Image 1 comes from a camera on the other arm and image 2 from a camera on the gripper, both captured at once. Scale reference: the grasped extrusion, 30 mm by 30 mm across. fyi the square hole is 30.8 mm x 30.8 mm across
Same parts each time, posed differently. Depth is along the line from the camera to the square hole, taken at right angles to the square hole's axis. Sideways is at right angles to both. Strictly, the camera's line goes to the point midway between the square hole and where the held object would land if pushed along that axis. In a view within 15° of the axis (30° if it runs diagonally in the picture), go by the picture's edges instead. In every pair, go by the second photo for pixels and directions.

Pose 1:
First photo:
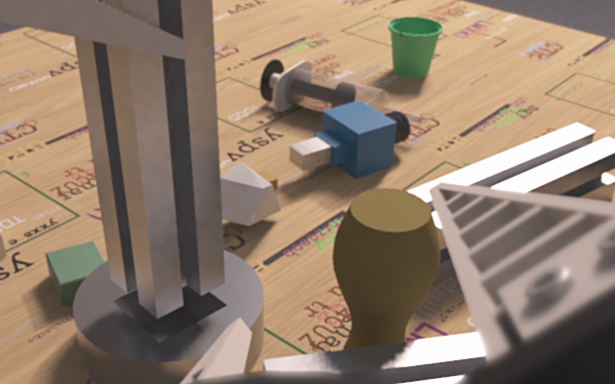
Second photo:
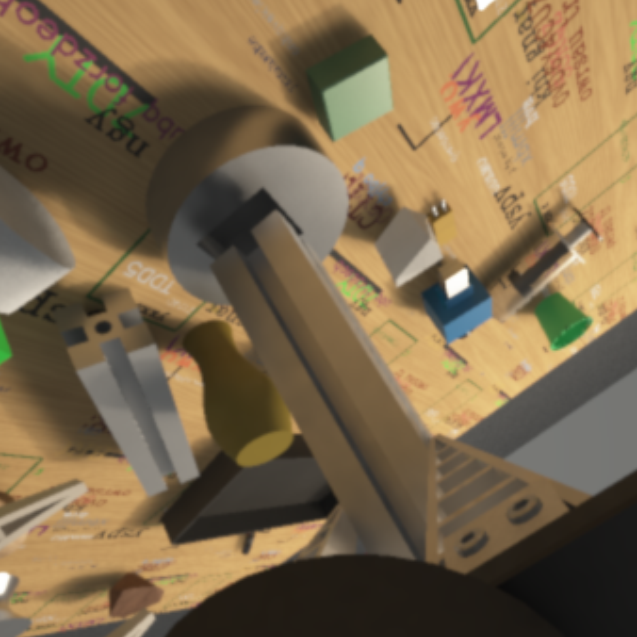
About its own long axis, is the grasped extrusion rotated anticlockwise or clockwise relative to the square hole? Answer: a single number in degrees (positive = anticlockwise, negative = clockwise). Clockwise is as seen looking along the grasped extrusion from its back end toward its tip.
0.0
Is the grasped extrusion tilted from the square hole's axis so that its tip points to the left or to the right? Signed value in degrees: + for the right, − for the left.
0.0
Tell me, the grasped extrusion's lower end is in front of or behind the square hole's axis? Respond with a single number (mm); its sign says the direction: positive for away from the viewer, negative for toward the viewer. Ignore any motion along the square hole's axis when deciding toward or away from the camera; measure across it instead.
0.0
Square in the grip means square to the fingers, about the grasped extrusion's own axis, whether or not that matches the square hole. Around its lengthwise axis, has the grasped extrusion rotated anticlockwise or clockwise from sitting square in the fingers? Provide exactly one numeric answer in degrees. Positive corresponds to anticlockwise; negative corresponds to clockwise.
0.0
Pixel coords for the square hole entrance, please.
(252, 238)
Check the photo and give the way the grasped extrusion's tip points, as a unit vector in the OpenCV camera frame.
[-0.48, -0.82, 0.33]

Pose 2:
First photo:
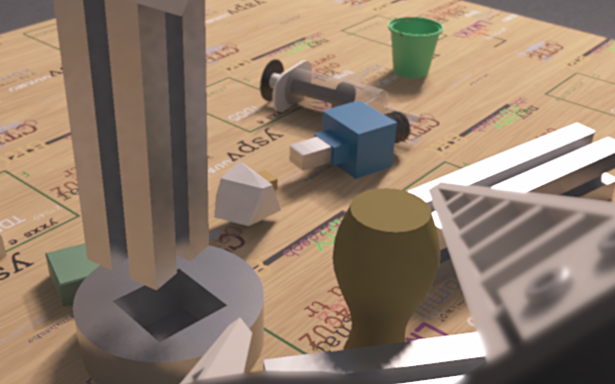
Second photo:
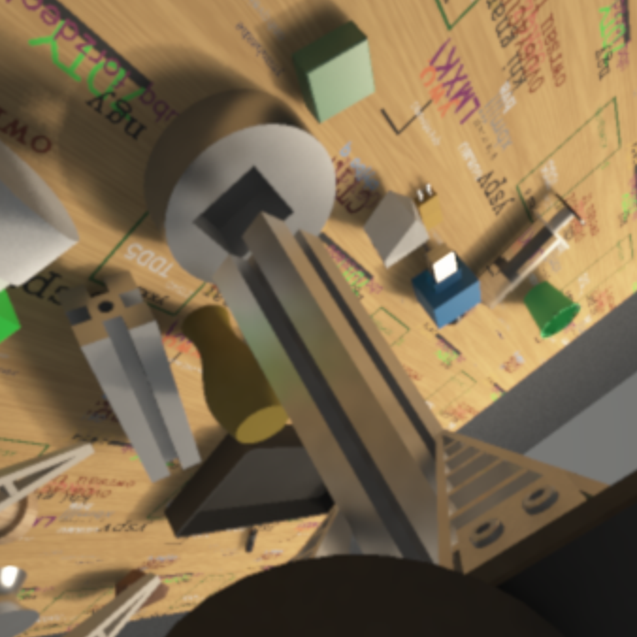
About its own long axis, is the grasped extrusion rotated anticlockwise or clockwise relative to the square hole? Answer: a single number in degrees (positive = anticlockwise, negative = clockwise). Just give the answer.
17.1
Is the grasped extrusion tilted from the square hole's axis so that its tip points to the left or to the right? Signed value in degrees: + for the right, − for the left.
1.8
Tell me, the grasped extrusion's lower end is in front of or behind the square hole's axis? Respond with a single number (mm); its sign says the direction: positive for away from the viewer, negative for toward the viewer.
-6.5
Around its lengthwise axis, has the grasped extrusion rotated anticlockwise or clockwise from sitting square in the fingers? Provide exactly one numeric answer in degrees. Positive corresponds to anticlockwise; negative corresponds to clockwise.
17.1
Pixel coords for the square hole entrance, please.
(245, 216)
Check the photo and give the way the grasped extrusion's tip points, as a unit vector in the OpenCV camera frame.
[-0.48, -0.82, 0.33]

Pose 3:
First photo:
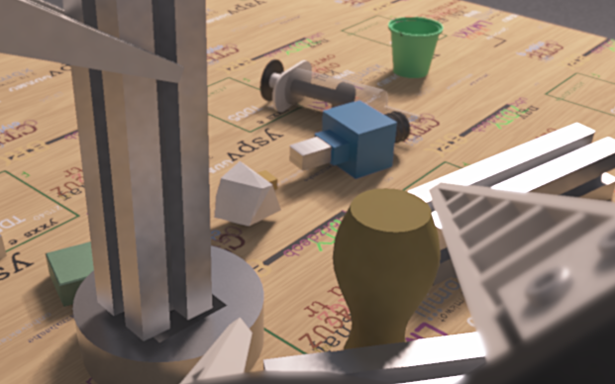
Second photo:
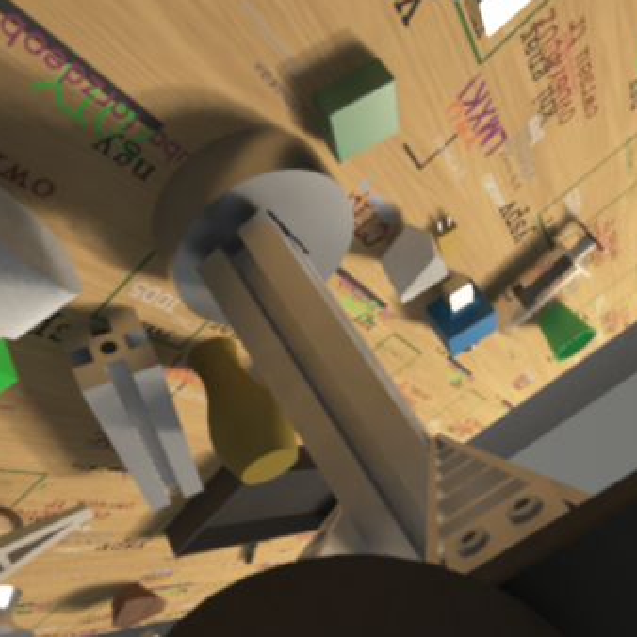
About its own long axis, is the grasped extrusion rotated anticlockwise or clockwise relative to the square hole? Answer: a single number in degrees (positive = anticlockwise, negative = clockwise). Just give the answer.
0.3
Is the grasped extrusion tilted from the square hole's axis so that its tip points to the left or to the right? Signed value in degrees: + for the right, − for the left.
-2.5
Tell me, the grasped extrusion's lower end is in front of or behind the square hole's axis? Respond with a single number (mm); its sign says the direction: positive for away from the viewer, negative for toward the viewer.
-6.6
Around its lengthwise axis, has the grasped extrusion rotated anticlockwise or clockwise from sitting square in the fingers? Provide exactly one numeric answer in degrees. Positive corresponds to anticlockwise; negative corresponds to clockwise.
0.3
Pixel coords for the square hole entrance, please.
(258, 259)
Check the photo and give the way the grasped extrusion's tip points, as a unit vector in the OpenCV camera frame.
[-0.52, -0.81, 0.28]

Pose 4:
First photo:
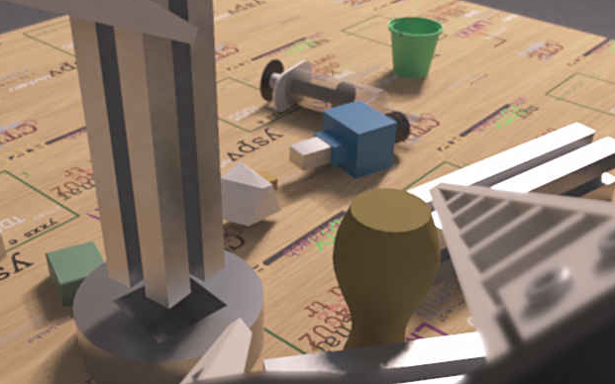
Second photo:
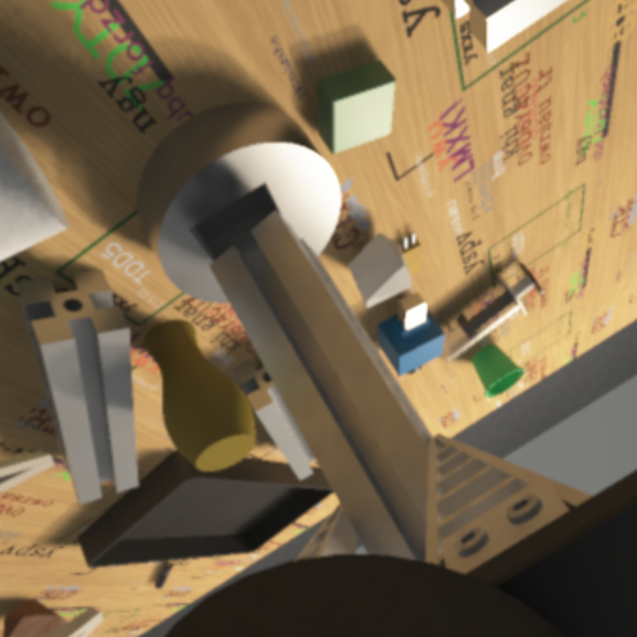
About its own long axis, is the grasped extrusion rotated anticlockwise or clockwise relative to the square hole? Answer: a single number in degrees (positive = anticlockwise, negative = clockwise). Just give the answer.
11.5
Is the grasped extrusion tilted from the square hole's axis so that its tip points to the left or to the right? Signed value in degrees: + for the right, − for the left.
0.0
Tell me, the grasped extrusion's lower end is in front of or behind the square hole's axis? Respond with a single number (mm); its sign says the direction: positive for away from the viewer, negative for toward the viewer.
1.3
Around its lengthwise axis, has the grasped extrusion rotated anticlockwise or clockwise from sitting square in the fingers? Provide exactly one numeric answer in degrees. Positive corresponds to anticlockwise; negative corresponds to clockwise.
0.0
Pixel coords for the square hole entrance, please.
(244, 233)
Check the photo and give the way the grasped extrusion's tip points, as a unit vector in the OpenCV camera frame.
[-0.48, -0.82, 0.33]

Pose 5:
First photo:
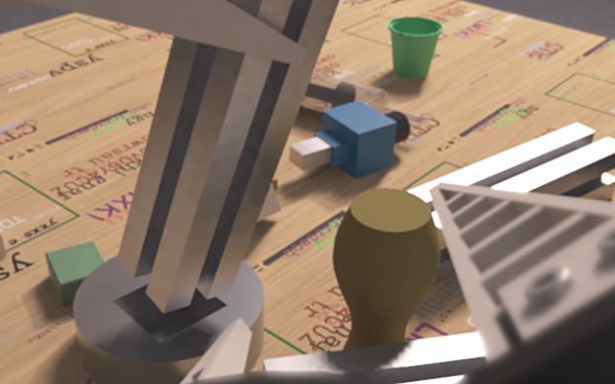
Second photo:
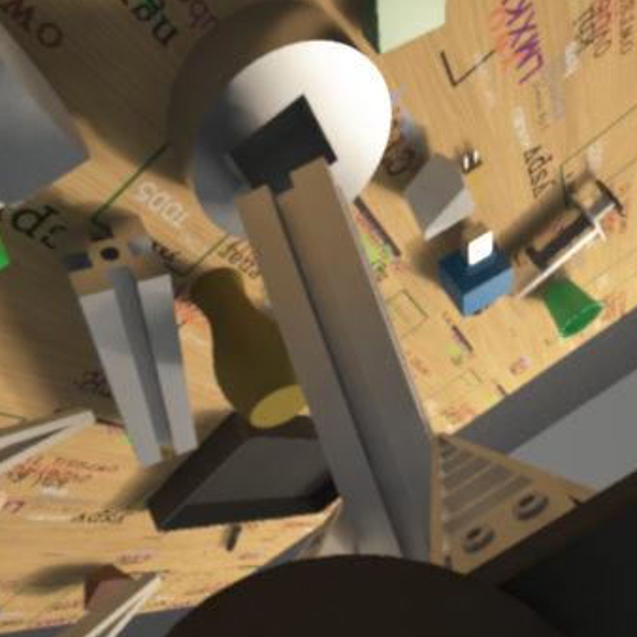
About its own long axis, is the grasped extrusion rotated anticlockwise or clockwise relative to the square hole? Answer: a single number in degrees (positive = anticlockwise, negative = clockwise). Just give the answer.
-0.6
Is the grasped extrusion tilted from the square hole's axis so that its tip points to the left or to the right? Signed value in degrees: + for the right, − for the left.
12.4
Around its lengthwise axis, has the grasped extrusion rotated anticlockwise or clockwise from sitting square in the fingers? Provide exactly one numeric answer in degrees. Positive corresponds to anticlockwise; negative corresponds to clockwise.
-2.9
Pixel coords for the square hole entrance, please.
(284, 158)
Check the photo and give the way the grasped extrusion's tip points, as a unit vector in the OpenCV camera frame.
[-0.34, -0.94, 0.08]

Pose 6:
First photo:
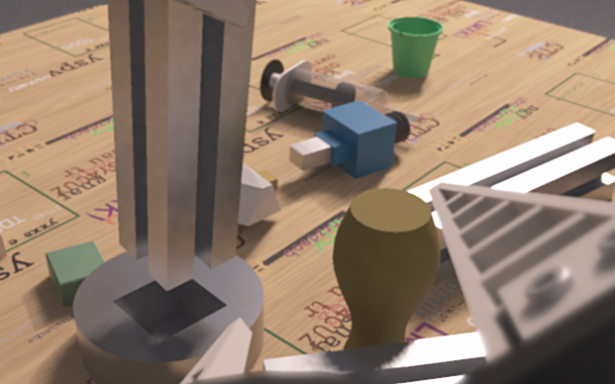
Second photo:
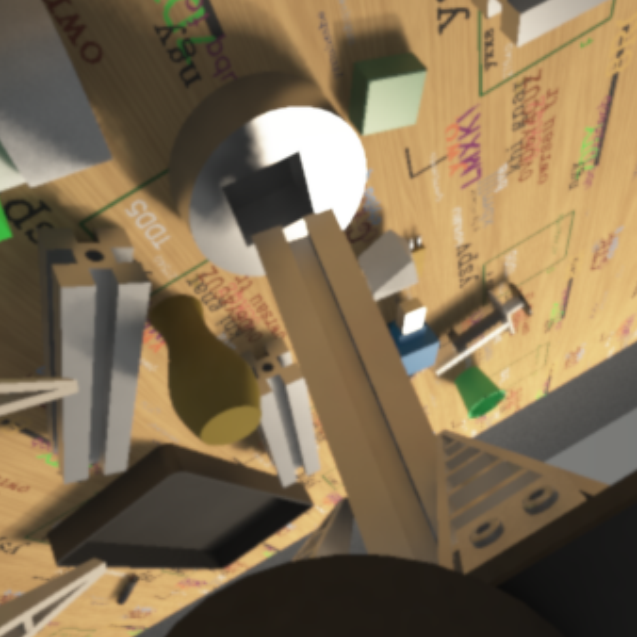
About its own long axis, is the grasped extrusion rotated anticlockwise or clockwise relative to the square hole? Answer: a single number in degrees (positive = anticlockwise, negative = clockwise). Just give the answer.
-0.5
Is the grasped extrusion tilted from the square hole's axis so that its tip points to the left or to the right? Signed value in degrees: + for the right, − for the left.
8.0
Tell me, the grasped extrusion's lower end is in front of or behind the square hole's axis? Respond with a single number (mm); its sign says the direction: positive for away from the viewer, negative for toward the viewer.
5.4
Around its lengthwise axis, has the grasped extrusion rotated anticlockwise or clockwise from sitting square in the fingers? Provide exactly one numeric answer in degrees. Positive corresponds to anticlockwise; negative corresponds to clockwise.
-18.9
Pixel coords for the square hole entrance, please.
(272, 201)
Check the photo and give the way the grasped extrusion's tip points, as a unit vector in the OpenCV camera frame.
[-0.34, -0.86, 0.38]
